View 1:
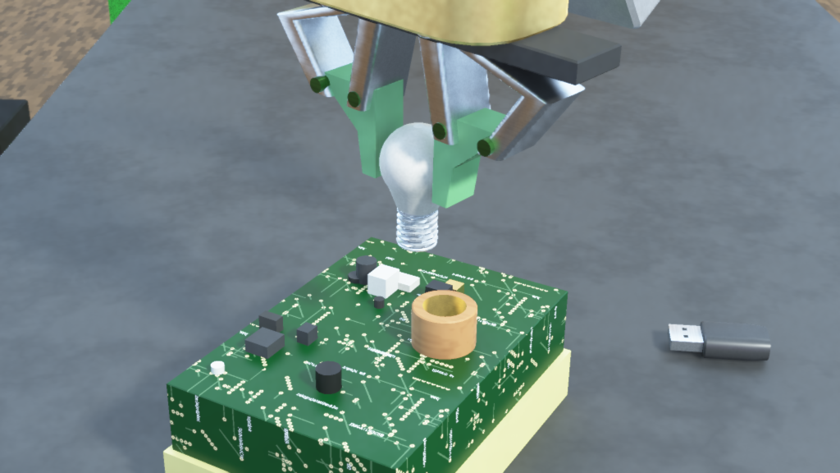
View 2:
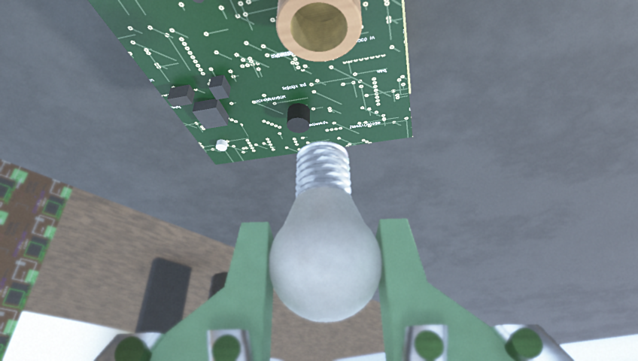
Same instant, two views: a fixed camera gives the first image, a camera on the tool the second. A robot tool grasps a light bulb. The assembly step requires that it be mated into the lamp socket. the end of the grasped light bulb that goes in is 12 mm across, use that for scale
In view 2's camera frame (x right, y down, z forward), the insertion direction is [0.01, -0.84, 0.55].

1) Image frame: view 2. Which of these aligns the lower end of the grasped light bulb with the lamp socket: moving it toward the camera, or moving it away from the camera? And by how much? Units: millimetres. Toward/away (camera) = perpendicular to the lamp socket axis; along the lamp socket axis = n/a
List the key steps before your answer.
View 2: leading end at [322, 155], lamp socket at [318, 28]
View 1: leading end at [416, 242], lamp socket at [444, 305]
Let g be the gap along the axis, d the offset away from view 2's camera, and s the offset to the right in view 2
s ≈ 1.1 mm
In view 2 it looks 27.1 mm out along the axis: 0.59 g + 0.81 d - 0.01 s = 27.1
In view 1 it looks 17.8 mm out along the axis: 0.87 g - 0.37 d - 0.33 s = 17.8
Solving: g = 26.8 mm, d = 13.9 mm
Answer: Toward, 13.9 mm
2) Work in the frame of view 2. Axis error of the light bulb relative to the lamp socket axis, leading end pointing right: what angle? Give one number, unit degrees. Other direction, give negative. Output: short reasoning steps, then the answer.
Leading end at [322, 155]
30 mm back along its center line: [325, 285]
If it were straight, that would be at [321, 284]
The difference has a component of 4.1 px right
At about 5.33 px/mm, that's 4.1 / 5.33 = 0.8 mm
Its back end leans asin(0.8 / 30) = 2° that way, so its leading end points left
Answer: -2
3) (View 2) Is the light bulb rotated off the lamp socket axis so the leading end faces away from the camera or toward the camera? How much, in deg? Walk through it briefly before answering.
If it were straight, the light bulb would be seen about 53° from end-on
It's seen about 54° from end-on
Its back end leans 54 - 53 = 1° away from the camera, so its leading end points toward the camera
Answer: Toward, 1 degree
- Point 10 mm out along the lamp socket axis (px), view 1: [445, 276]
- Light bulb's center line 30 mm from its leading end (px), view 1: [418, 147]
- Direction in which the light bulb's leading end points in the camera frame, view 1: [-0.02, 0.88, 0.48]
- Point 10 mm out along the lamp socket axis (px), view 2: [318, 57]
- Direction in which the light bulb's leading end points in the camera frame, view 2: [-0.02, -0.85, 0.53]
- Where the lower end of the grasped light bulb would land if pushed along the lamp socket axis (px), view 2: [322, 73]
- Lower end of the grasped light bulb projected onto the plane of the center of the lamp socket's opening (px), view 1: [415, 323]
